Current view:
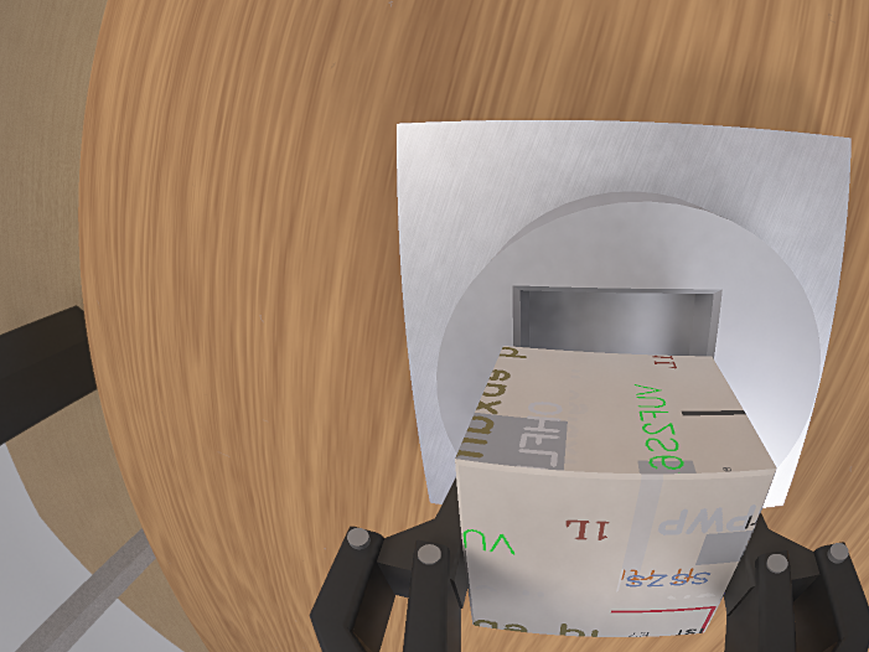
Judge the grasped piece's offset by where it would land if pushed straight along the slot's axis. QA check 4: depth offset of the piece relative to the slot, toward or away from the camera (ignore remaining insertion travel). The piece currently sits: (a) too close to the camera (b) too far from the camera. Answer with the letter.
b
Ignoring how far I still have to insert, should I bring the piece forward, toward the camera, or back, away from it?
I should bring it forward.
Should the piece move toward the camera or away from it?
toward
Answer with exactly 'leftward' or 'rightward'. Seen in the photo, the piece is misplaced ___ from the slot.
leftward
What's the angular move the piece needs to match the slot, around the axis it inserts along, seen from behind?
2.2 degrees counterclockwise
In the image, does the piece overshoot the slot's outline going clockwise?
Yes.
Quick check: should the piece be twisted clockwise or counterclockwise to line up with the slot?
counterclockwise
